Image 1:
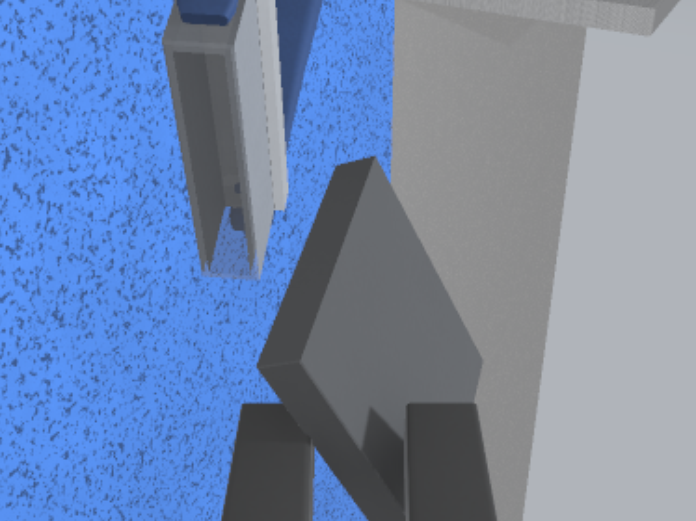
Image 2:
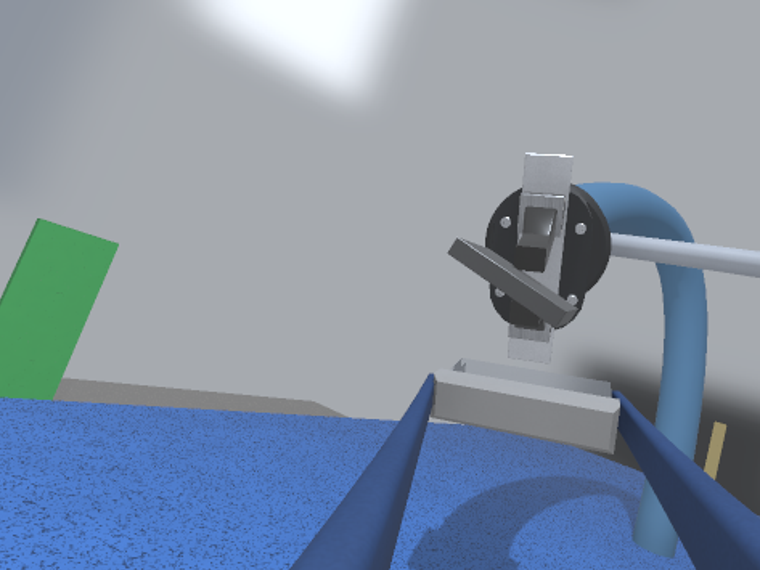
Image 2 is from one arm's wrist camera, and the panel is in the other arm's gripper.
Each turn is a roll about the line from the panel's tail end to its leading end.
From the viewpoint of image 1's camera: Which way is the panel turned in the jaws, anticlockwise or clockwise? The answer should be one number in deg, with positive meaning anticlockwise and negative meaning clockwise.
26
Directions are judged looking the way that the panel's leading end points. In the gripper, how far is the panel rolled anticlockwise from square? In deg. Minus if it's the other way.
26
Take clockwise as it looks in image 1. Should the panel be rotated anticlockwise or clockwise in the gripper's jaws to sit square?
Clockwise
